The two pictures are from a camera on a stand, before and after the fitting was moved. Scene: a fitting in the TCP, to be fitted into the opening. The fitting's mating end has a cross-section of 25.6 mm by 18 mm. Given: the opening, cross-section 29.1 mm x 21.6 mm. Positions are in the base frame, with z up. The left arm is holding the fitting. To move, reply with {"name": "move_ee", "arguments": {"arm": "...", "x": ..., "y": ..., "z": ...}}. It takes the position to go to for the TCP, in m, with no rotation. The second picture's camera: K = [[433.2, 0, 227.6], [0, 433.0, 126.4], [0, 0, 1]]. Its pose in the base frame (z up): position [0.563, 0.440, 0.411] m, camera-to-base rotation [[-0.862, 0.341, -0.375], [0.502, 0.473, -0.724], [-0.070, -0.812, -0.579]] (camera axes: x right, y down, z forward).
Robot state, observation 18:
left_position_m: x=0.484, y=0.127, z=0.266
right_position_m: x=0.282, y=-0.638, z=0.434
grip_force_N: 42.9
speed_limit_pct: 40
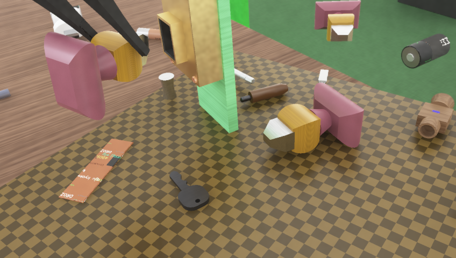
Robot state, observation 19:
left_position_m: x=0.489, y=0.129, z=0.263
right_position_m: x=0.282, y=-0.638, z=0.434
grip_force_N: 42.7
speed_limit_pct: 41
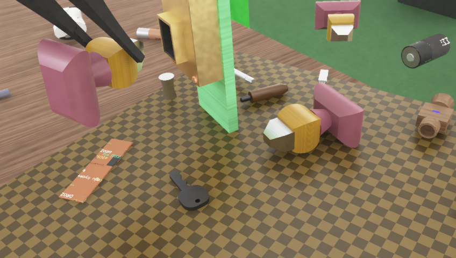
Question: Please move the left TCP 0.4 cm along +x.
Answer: {"name": "move_ee", "arguments": {"arm": "left", "x": 0.493, "y": 0.129, "z": 0.263}}
